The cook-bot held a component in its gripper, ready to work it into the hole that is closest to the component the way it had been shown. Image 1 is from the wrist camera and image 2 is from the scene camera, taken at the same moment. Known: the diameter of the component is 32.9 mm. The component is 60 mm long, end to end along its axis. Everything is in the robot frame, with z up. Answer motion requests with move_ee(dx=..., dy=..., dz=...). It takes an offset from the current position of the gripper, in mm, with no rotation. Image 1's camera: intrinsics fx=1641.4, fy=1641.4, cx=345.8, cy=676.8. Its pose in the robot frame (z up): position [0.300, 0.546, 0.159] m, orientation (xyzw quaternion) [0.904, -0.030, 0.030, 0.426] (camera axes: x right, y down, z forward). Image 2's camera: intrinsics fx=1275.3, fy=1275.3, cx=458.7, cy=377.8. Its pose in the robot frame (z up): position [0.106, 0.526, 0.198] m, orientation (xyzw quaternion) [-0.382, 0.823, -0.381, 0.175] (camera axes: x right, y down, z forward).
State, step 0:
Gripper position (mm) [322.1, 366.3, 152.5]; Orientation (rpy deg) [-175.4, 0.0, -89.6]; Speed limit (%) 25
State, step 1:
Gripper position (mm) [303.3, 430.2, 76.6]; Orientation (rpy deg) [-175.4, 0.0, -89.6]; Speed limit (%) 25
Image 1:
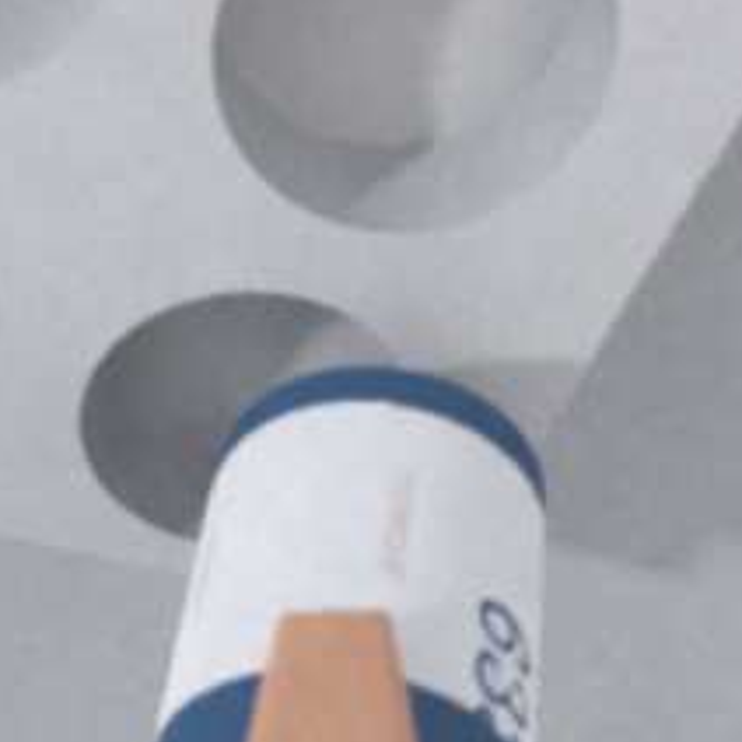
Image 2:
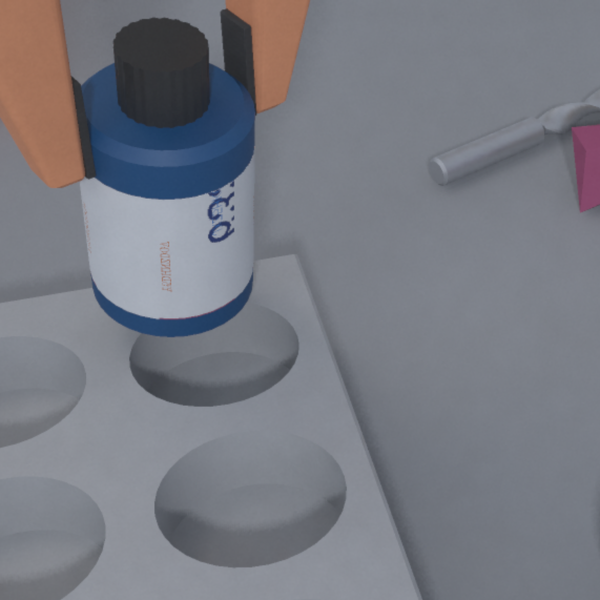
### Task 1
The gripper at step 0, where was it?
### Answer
[322.1, 366.3, 152.5]

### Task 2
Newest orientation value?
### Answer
[-175.4, 0.0, -89.6]

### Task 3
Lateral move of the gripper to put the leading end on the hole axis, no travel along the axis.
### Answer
move_ee(dx=-13.2, dy=-0.5, dz=0.0)

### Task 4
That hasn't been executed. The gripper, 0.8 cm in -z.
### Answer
move_ee(dx=0.0, dy=0.0, dz=-8.0)
